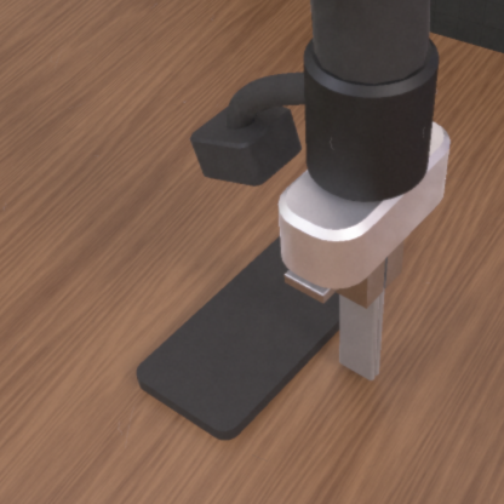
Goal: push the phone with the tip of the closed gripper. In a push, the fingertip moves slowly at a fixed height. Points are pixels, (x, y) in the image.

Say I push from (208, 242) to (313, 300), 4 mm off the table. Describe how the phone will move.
It slides, and turns clockwise by about 35° (seen from above).

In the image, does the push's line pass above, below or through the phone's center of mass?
Above it

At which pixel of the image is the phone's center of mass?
(262, 325)

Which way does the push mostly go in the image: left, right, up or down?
right
